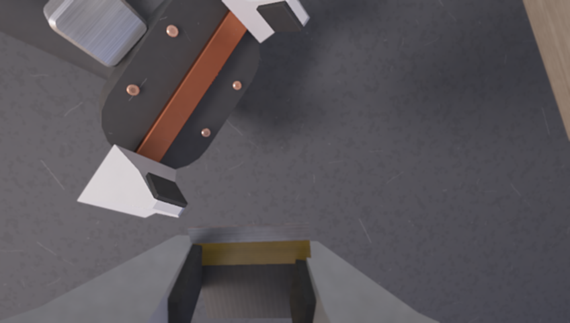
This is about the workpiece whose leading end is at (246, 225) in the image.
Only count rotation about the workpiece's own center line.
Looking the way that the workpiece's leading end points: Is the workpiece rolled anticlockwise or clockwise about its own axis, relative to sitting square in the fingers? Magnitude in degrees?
9.9 degrees anticlockwise
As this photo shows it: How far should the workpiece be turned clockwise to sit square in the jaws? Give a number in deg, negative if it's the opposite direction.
-9.9
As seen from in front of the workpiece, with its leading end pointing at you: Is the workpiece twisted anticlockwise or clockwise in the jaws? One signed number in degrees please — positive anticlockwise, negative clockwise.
-9.9
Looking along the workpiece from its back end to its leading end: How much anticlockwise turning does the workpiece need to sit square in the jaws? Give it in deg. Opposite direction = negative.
-9.9
